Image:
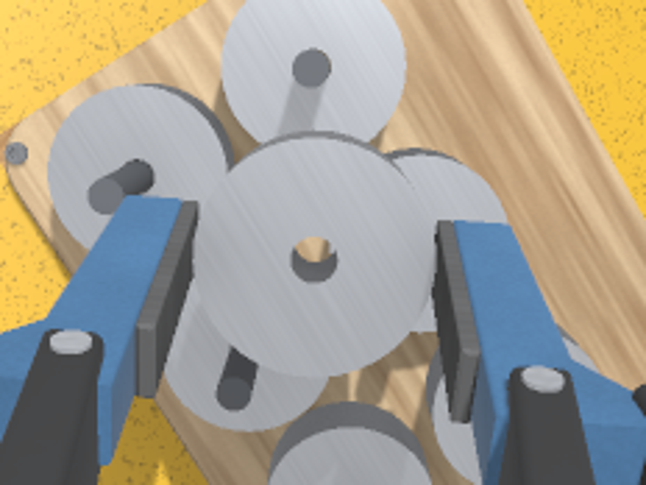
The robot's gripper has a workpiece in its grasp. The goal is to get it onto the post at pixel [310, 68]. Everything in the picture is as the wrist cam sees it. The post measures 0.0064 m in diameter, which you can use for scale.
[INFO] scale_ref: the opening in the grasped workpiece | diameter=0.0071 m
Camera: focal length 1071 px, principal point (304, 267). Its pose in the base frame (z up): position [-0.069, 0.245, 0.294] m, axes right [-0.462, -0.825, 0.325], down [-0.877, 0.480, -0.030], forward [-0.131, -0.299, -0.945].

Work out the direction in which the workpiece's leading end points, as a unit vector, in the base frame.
[0.03, -0.40, -0.91]
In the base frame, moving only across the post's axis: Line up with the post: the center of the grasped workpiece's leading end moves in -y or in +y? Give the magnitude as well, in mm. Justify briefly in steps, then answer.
Move right ≈ -1.0 mm, along [-0.46, -0.82, 0.34]
Move down in the image ≈ -28.1 mm, along [-0.89, 0.41, -0.21]
y: -1.0 × -0.82 + -28.1 × 0.41 = -10.7 mm
So: -y, 10.7 mm
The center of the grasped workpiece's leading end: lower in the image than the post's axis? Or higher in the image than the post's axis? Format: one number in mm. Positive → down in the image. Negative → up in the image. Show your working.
Leading end at (315, 240), post at (310, 68)
Gap along the axis ≈ 7.9 mm
Pushed straight on, it lands at (316, 233)
Its miss has a component of 164.2 px down in the image
Scale that way ≈ 5.85 px/mm
Offset = 164.2 / 5.85 = 28.1 mm
So: 28.1
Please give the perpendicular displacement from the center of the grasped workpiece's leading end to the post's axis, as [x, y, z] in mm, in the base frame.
[25.3, -10.8, 5.6]
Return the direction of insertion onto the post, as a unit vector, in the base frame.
[0.03, -0.40, -0.91]
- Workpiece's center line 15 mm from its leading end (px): (314, 256)
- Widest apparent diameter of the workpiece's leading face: 219 px
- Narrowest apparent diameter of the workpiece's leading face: 215 px
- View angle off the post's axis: 1°
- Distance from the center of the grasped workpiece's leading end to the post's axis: 28.1 mm
